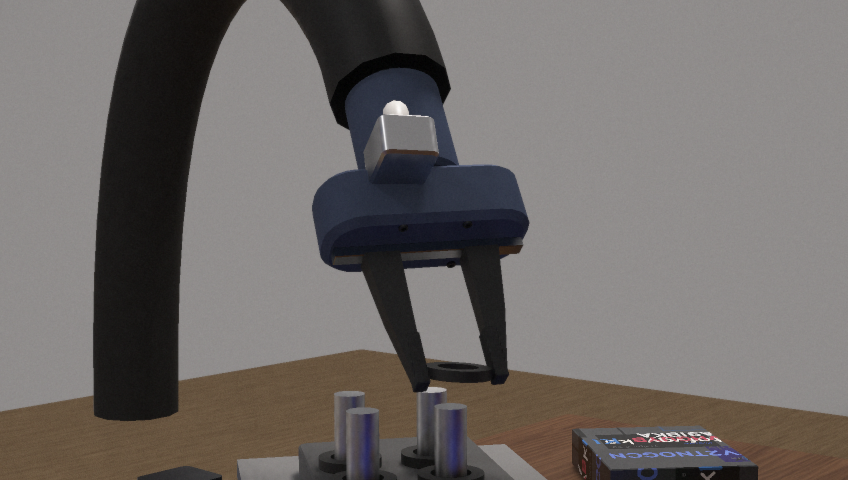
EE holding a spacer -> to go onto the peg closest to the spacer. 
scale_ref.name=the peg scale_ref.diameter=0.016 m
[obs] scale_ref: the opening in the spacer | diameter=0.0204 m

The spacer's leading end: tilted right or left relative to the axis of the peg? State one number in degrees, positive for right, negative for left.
-3.2

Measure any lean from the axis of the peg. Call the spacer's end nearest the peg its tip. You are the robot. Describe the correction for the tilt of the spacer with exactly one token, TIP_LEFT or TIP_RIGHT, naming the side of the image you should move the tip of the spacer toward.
TIP_RIGHT

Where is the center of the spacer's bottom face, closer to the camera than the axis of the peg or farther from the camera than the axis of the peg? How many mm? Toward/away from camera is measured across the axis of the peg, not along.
Can't tell exactly from this view: somewhere between 10.0 mm closer and 0.0 mm. A closer look or another angle would help.

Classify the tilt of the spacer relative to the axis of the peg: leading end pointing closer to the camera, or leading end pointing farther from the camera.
Closer

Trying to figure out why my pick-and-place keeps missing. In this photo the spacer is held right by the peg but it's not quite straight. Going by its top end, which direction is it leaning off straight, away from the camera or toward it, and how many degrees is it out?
Away from the camera, 2.2°

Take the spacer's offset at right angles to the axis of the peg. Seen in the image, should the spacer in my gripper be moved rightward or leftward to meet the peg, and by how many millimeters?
Leftward, 3.4 mm

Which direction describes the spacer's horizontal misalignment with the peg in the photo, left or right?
Right
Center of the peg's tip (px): [450, 406]
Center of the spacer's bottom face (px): [457, 377]
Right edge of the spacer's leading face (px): [491, 379]
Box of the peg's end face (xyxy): [434, 403, 466, 409]
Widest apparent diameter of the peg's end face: 32 px
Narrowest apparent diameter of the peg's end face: 7 px
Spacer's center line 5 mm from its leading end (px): [457, 367]
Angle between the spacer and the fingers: 36.8 degrees
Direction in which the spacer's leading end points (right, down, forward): [-0.05, 1.00, 0.03]
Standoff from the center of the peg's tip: 15.0 mm
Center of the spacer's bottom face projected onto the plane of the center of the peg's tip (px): [457, 408]
